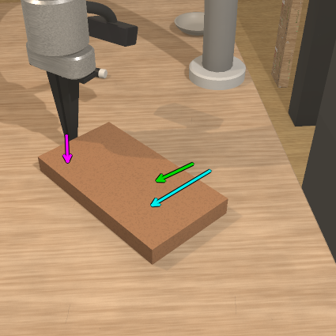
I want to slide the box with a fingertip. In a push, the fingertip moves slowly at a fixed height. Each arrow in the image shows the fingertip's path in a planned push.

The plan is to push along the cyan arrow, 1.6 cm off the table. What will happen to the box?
It slides, and turns clockwise by about 30° (seen from above).

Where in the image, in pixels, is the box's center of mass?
(127, 183)

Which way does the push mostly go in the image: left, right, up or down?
left

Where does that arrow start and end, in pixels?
From (209, 170) to (152, 205)
